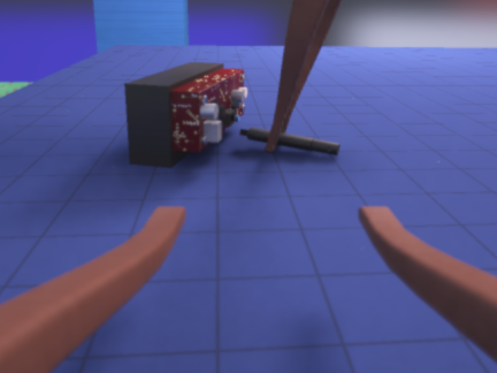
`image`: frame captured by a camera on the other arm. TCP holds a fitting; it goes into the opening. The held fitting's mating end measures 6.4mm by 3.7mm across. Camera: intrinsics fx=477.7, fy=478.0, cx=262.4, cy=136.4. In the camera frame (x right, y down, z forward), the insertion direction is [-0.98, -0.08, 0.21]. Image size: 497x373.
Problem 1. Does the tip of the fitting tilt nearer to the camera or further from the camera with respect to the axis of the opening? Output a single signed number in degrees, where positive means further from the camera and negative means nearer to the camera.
4
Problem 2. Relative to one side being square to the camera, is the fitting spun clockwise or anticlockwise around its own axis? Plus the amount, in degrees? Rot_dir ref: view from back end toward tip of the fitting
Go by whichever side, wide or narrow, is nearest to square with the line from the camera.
Hard to tell from this view: probably between 12° clockwise and 39° anticlockwise. A closer look or another angle would help.
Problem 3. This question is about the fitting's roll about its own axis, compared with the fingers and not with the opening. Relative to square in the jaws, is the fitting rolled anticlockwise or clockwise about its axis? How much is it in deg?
Hard to tell from this view: probably between 57° clockwise and 7° clockwise. A closer look or another angle would help.
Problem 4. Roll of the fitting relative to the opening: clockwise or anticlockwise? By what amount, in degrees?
Can't tell exactly from this view: somewhere between 32° clockwise and 18° anticlockwise. A closer look or another angle would help.
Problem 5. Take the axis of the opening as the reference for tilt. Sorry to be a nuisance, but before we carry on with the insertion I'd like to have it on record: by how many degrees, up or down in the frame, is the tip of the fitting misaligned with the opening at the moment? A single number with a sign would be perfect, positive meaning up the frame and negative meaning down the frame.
+6°
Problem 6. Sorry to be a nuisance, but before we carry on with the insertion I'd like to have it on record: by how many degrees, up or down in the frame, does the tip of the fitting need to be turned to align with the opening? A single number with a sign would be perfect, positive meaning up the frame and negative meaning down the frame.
-6°
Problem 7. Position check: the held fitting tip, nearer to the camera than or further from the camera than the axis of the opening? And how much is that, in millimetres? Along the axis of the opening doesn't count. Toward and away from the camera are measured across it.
Can't tell exactly from this view: somewhere between 6.0 mm further and 17.0 mm further. A closer look or another angle would help.
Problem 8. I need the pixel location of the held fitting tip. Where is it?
(241, 131)
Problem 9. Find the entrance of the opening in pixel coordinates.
(232, 118)
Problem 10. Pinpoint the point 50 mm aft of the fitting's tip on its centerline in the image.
(322, 146)
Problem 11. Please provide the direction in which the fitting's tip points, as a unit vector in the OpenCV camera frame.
[-0.94, -0.18, 0.28]
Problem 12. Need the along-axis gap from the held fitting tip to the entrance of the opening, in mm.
3.2 mm
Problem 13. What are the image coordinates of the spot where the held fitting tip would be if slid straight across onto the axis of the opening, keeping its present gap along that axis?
(237, 118)
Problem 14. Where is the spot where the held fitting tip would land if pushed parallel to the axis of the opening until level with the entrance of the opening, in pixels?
(236, 131)
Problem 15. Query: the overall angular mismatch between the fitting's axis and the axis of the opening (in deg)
7°
